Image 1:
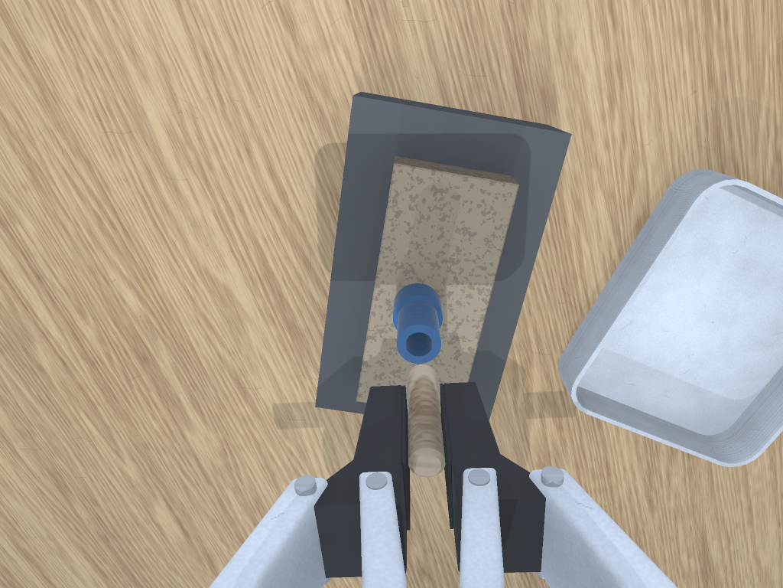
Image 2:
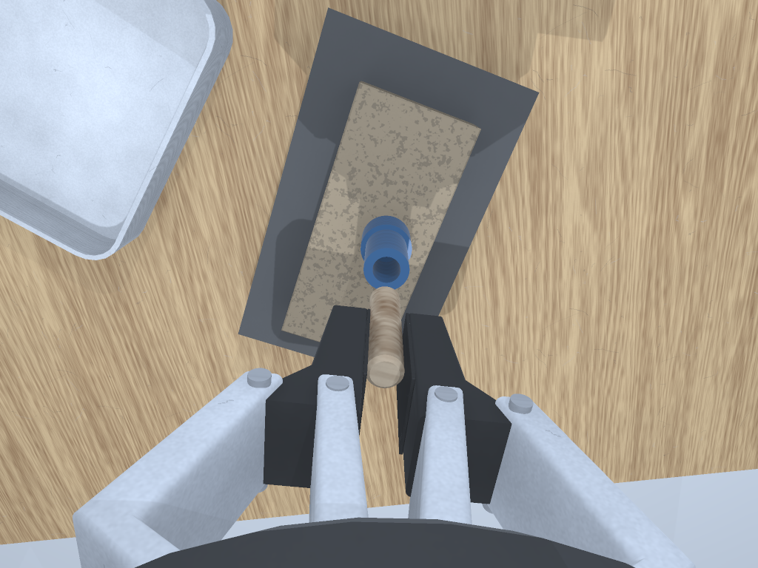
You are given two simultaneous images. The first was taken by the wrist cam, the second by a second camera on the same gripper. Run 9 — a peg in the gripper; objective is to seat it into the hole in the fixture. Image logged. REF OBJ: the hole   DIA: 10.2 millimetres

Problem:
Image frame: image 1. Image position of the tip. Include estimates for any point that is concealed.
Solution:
[421, 375]

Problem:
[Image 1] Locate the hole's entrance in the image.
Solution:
[418, 344]

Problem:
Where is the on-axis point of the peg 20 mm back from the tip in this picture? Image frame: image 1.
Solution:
[423, 410]

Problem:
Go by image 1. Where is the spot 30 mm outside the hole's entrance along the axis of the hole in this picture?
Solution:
[420, 389]

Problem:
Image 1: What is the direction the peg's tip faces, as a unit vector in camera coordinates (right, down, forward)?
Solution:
[0.02, -0.40, 0.92]

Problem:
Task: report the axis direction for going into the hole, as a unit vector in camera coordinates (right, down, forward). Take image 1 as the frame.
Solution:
[0.02, -0.40, 0.92]

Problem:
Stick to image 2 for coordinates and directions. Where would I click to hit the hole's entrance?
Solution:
[386, 269]

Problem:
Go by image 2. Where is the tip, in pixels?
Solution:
[384, 298]

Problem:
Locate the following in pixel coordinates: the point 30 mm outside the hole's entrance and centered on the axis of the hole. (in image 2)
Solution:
[387, 305]

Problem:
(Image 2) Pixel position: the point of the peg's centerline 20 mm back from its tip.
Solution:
[384, 328]

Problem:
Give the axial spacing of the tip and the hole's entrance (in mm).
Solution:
23.1

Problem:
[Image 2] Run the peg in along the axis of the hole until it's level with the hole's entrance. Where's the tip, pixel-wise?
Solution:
[384, 272]

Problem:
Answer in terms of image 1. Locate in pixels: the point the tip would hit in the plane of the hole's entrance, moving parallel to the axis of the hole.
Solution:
[420, 342]
